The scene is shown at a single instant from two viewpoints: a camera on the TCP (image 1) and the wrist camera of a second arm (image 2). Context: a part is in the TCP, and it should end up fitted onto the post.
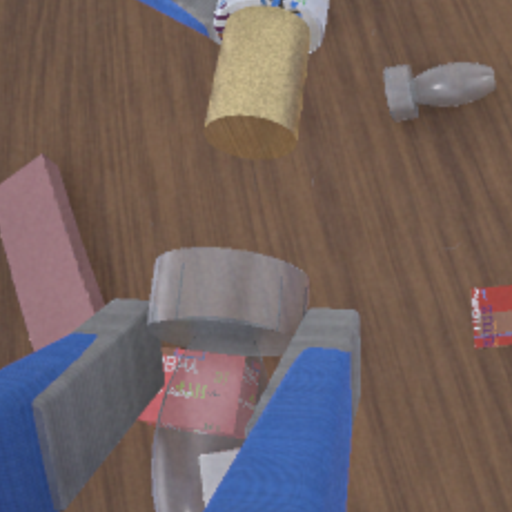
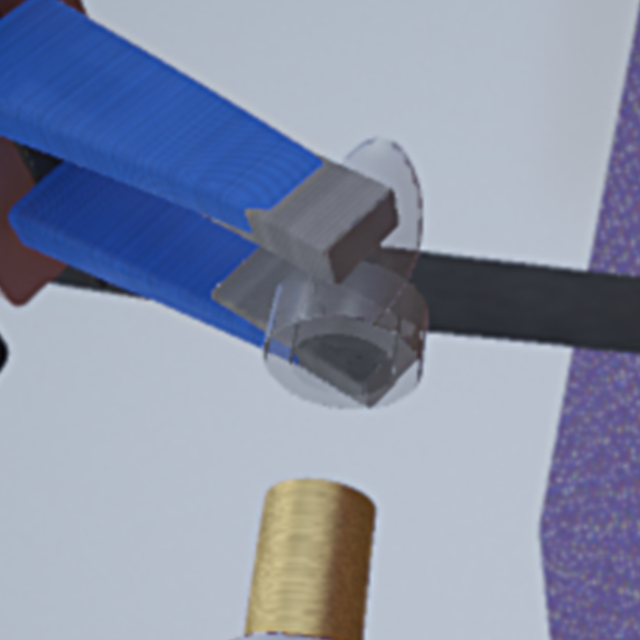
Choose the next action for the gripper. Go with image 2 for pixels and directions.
It's lined up and straight, so slide it straight on.
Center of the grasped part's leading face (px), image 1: (232, 273)
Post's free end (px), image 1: (250, 138)
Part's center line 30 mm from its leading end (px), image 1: (216, 448)
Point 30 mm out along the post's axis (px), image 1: (229, 295)
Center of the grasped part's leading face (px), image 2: (341, 366)
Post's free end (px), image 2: (320, 505)
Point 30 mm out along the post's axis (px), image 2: (345, 347)
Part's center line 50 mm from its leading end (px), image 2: (379, 163)
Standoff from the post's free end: 26.0 mm
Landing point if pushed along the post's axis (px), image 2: (320, 505)
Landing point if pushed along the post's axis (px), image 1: (250, 138)
